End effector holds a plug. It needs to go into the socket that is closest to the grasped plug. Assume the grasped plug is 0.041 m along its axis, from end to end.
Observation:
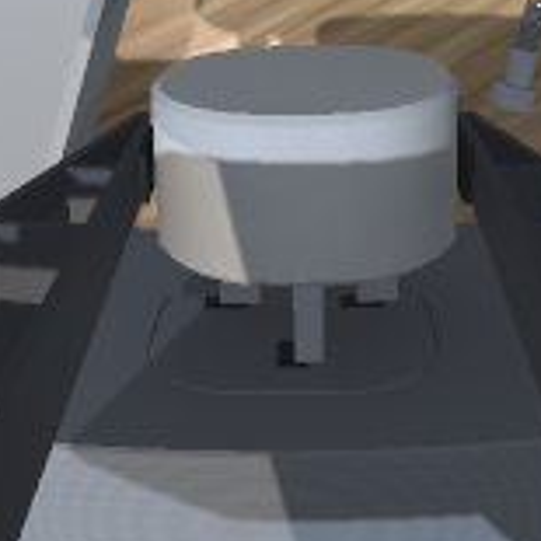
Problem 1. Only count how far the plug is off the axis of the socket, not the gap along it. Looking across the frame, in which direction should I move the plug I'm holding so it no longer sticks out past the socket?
To the left.
